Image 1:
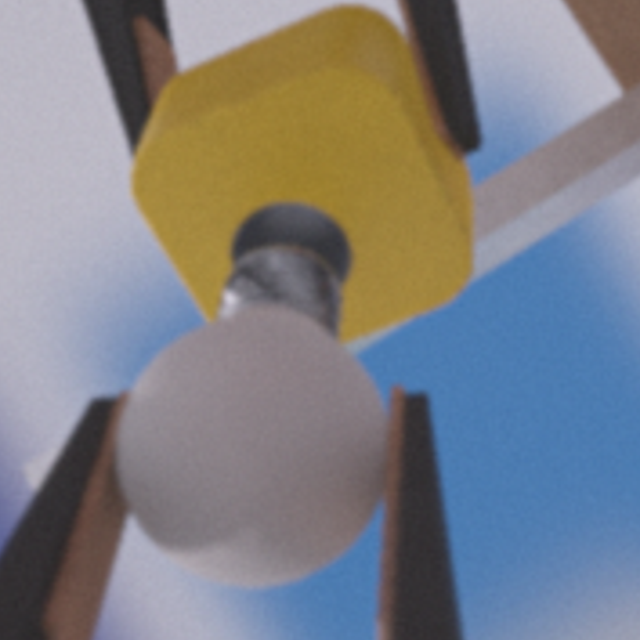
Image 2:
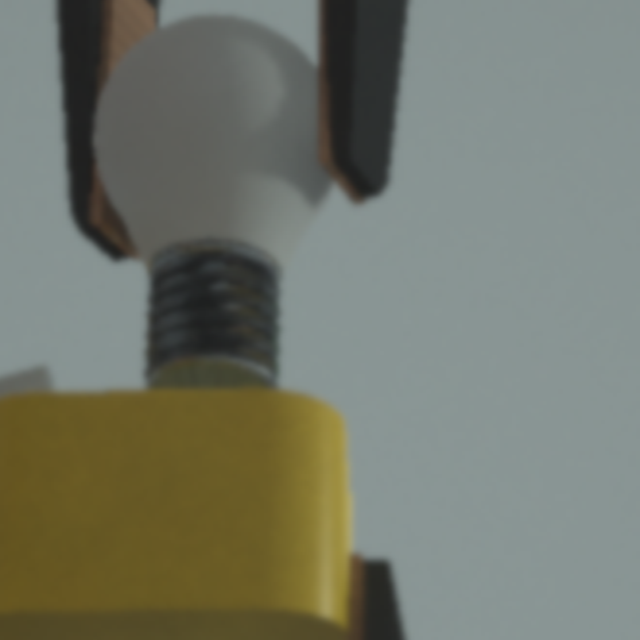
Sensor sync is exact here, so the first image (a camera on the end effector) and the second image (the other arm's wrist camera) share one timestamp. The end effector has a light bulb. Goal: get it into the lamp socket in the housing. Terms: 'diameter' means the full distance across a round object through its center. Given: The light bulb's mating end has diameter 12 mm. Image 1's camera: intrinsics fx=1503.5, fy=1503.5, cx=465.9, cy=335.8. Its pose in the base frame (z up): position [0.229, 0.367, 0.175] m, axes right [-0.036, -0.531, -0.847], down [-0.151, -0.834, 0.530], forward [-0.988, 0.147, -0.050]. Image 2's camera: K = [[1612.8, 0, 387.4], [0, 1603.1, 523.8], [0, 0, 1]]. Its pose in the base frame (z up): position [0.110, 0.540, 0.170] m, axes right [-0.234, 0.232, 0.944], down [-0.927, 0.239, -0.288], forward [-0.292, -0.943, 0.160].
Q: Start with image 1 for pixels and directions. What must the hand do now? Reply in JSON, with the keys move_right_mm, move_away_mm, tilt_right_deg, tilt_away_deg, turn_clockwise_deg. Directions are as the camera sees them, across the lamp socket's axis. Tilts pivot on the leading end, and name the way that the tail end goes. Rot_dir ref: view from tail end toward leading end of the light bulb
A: {"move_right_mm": 0.0, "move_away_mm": 0.0, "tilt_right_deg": 0, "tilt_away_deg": 0, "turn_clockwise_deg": 0}
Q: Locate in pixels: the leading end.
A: (284, 295)
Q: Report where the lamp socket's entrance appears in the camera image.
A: (291, 256)
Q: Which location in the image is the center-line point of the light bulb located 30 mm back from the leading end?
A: (250, 479)
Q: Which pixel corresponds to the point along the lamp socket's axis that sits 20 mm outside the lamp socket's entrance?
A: (272, 360)
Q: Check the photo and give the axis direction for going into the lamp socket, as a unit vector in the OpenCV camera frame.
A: [-0.01, -0.53, 0.85]
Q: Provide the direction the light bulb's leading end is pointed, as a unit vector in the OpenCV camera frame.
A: [-0.01, -0.53, 0.85]
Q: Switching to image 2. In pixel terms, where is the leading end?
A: (211, 393)
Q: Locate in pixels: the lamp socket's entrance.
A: (209, 477)
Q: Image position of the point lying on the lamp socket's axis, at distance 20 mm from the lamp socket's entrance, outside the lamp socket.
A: (215, 273)
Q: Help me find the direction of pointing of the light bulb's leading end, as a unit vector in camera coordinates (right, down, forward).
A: [0.02, 0.93, -0.36]
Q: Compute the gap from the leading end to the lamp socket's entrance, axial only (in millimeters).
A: 8.0 mm
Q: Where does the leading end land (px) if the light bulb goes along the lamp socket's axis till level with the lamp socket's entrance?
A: (209, 477)
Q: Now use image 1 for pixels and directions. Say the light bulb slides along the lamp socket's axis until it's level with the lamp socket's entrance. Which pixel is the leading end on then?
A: (291, 256)
